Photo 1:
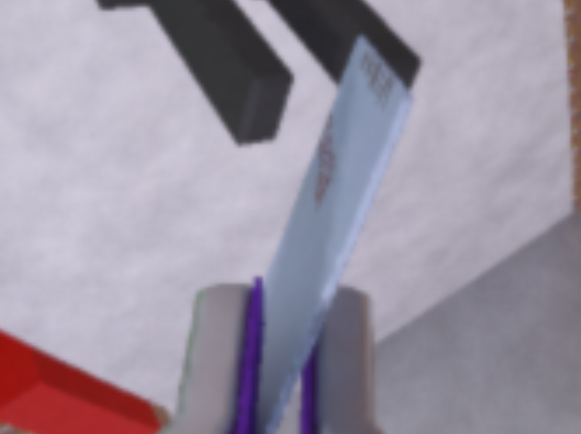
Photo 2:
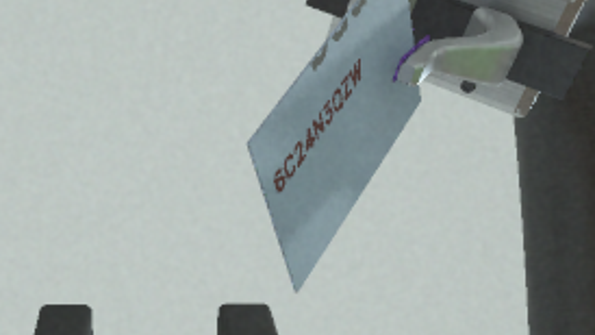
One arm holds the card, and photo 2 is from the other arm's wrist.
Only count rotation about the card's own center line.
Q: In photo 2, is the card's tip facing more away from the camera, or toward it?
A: Toward
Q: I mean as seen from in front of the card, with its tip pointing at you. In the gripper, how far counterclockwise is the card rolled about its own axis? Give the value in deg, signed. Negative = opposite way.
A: 20.0
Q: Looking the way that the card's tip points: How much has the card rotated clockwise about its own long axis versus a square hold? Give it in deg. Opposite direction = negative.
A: 20.0
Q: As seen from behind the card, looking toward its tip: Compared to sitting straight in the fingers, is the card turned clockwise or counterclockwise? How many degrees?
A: Clockwise, 20.0°
